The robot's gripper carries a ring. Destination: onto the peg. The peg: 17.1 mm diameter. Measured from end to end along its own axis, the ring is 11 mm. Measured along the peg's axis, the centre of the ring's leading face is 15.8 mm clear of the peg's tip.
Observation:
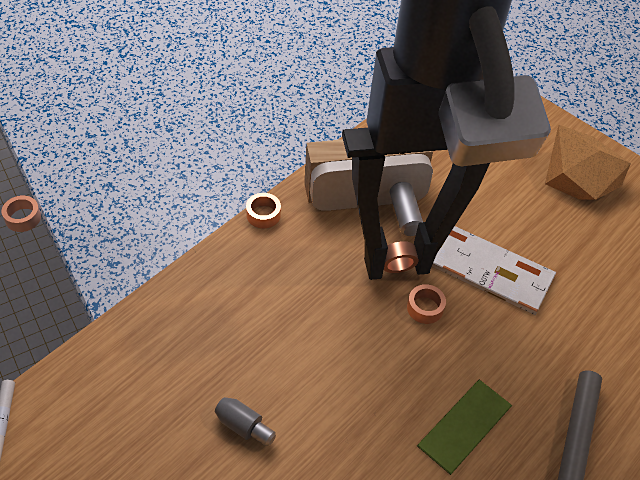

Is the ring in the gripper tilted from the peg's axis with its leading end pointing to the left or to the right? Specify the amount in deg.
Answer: Right, 2.0 deg
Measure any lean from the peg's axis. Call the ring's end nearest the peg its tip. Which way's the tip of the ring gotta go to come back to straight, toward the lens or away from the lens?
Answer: Away
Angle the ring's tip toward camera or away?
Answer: away
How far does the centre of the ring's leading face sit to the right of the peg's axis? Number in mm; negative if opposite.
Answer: -15
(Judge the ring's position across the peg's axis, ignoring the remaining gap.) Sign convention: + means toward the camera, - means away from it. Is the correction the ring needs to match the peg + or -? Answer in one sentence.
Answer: The correction is -.
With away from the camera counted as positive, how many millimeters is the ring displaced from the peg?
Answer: -4 mm
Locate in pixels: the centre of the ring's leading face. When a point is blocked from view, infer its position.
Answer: [397, 250]
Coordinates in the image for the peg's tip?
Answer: [413, 230]
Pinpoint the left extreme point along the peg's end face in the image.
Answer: [404, 233]
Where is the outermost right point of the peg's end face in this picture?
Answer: [421, 228]
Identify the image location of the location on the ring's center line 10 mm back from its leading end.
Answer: [400, 263]
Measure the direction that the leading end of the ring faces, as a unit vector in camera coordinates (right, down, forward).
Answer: [-0.16, -0.85, 0.50]
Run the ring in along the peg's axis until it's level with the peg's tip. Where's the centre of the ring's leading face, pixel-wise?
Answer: [392, 232]
